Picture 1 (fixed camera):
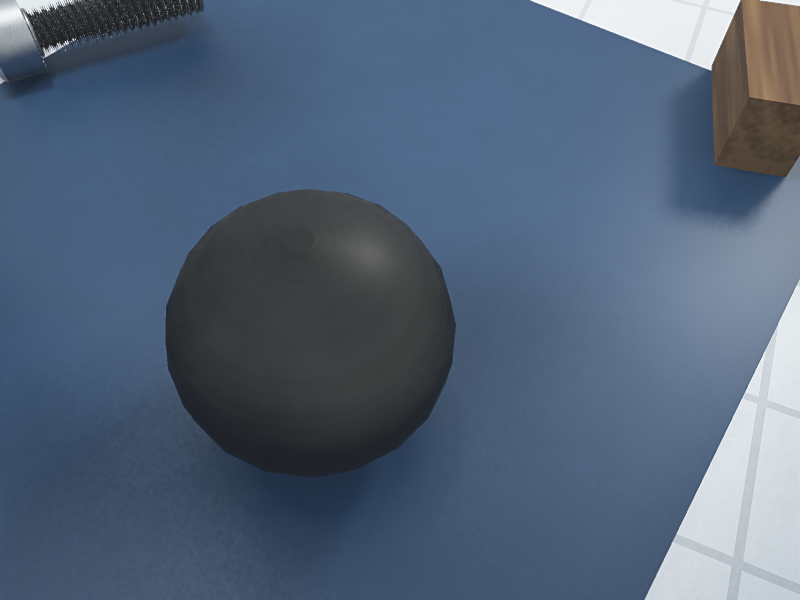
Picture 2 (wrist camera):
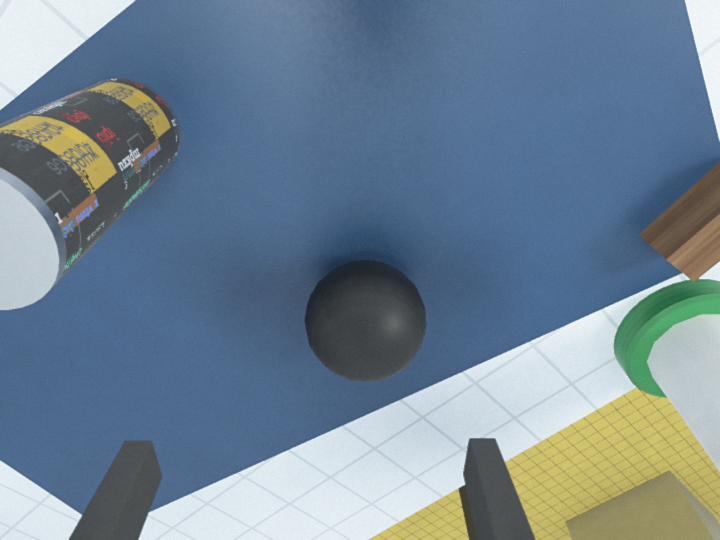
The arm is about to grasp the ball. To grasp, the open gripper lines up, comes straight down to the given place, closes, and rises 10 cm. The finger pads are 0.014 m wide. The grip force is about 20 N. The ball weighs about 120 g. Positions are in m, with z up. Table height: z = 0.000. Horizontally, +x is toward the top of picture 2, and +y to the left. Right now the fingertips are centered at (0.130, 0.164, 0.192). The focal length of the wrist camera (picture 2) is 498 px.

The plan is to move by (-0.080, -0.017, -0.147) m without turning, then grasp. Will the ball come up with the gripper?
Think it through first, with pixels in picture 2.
Open fingertips: (299, 339) and (430, 339)
Their height above the table: 0.045 m
Way in: clear.
The fingers overlap it by 0.027 m from their tips.
Width at the pads: 0.068 m
Once gripped, the pads press on it about 10° from head-on.
Weight: about 120 g
Center of mass: (365, 320), 0.007 m horizontally from the middle of where it's gripped
The pads can hold that.
Answer: Yes.

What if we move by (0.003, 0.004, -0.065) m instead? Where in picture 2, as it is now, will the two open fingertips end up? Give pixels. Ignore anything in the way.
(204, 302) and (419, 301)

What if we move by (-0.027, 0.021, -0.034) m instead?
(144, 429) and (374, 427)
